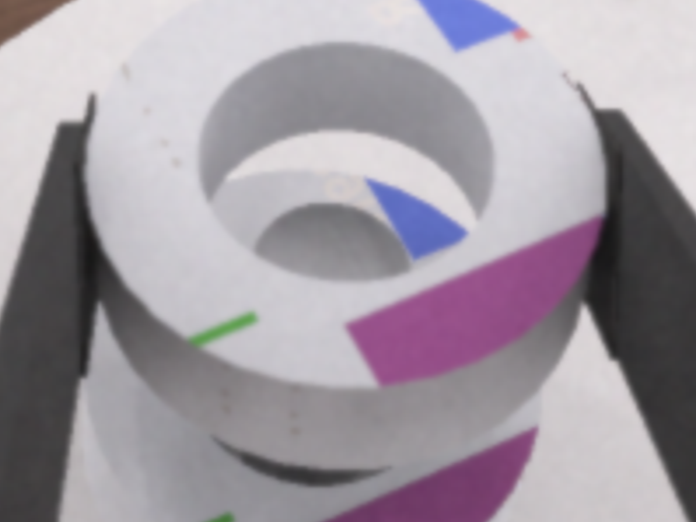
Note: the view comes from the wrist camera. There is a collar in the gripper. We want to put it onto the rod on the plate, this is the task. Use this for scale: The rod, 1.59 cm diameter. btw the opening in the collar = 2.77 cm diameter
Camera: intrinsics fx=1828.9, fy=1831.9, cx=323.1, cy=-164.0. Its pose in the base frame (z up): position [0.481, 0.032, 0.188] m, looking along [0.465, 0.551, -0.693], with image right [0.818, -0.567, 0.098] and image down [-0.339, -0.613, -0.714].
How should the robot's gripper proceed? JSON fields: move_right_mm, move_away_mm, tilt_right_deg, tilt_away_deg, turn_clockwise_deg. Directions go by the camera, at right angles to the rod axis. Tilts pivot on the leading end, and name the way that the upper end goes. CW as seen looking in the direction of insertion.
{"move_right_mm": -0.4, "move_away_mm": -2.0, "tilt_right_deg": 4, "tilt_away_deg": -1, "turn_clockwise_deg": 0}
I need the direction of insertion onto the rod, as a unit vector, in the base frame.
[0.00, 0.00, -1.00]
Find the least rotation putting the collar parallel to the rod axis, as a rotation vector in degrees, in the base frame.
[4, 2, 0]
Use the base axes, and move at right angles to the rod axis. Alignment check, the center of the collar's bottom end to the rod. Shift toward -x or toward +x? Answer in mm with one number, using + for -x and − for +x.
+2
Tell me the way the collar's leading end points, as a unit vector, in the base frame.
[0.04, -0.06, -1.00]
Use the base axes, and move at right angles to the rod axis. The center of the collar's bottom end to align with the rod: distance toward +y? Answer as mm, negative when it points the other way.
-1
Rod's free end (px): x=331, y=270
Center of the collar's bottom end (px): x=341, y=243
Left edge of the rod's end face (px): x=252, y=255
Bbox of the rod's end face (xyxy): [250, 202, 411, 343]
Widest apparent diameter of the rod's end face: 162 px
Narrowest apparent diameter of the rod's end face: 139 px
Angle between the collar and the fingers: 58 deg
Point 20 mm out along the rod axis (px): x=353, y=148
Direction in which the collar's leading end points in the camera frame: [-0.03, 0.74, 0.67]
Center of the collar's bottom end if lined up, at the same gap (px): x=333, y=259
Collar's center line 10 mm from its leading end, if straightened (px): x=352, y=183
